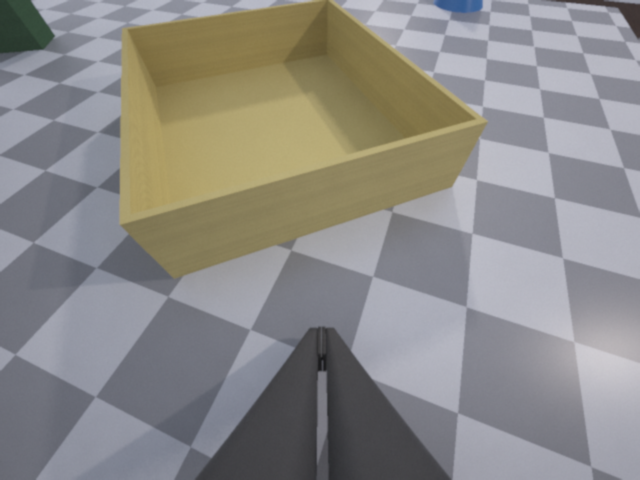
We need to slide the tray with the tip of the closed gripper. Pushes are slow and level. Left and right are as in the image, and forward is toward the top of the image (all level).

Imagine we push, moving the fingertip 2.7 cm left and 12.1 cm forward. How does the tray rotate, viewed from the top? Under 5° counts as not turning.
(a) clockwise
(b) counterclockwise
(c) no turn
c

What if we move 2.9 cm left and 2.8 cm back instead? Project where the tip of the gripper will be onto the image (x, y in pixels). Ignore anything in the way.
[246, 410]

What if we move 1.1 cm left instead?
[297, 334]
